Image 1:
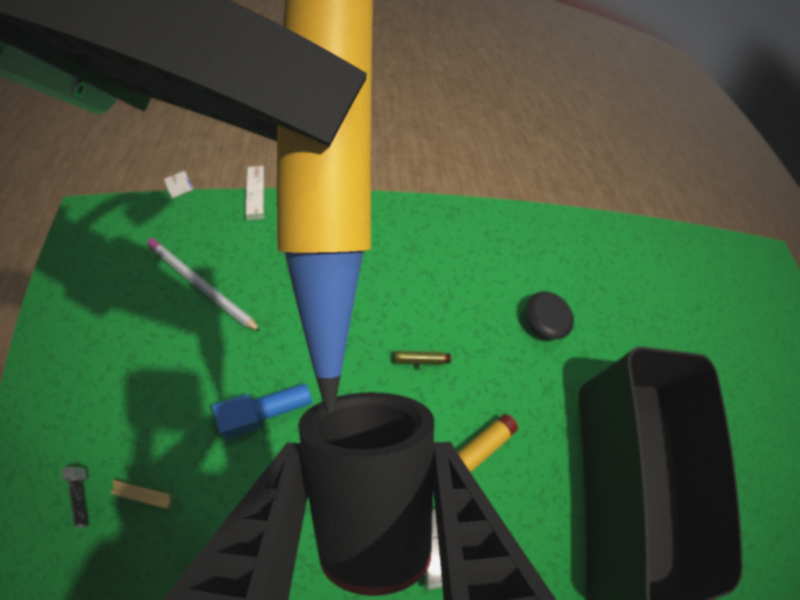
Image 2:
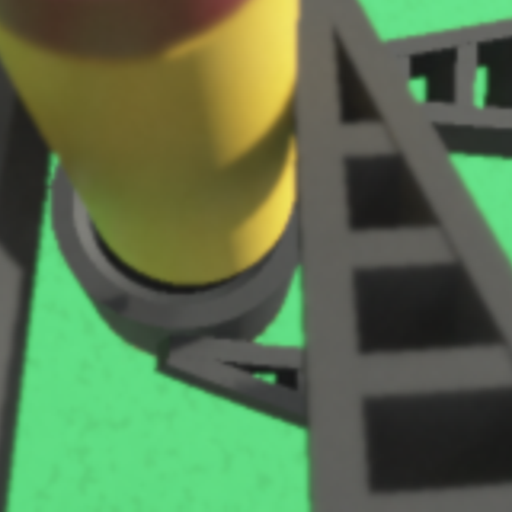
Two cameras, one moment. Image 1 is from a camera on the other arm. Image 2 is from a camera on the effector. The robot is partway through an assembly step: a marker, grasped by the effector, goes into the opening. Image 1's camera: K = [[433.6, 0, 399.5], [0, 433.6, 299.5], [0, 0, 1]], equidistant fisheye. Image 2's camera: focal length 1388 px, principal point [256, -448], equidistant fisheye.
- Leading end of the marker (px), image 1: [329, 410]
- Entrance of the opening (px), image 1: [366, 420]
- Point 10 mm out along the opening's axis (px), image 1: [363, 377]
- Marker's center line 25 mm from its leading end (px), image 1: [324, 289]
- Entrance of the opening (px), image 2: [180, 202]
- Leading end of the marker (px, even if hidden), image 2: [210, 258]
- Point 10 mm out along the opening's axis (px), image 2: [177, 182]
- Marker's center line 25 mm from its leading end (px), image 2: [195, 206]
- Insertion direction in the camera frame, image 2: [-0.02, 0.63, 0.78]
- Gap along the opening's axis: 4 mm
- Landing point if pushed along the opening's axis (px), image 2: [210, 264]
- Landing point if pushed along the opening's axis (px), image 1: [331, 429]
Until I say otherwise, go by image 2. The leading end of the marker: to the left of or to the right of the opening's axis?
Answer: Right
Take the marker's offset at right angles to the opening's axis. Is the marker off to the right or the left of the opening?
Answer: It's off to the right.
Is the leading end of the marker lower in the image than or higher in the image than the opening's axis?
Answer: Lower
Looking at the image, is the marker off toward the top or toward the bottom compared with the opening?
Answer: It's off toward the bottom of the image.
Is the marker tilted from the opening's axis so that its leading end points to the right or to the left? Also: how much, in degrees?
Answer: 2.5° right
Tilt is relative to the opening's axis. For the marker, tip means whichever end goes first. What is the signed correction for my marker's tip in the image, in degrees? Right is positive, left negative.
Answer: -2.5°
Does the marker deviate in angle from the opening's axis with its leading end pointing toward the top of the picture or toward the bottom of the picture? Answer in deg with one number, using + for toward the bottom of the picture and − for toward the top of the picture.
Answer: 1.5
